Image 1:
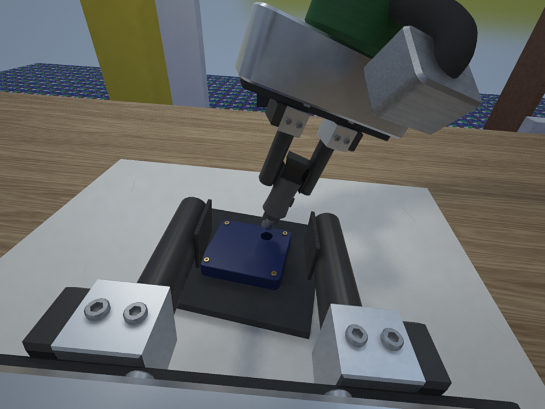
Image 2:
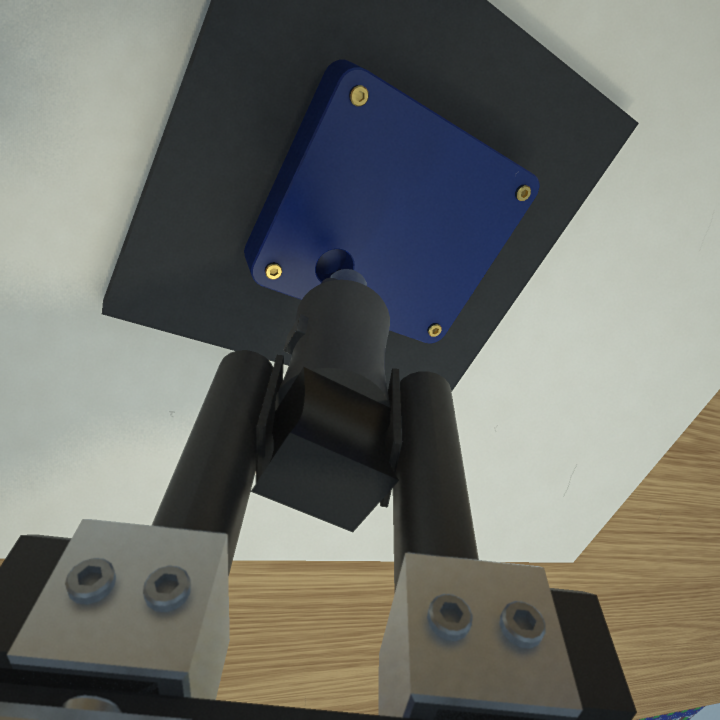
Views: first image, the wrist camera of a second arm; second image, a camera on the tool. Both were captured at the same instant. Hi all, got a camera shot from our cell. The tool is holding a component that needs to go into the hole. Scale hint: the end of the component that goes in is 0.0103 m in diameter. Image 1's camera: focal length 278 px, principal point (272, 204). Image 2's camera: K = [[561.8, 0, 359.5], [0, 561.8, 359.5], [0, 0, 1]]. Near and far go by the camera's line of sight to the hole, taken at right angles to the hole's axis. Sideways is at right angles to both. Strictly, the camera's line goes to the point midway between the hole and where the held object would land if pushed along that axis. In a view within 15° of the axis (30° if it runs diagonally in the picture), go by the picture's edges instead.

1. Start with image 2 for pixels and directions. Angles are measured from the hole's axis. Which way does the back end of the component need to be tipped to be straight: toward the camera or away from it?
The back end needs to be tipped away from the camera.
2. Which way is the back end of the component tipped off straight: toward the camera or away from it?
The back end is tipped toward the camera.
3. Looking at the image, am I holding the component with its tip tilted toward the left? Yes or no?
No
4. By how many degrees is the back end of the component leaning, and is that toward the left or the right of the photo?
17°, toward the left.
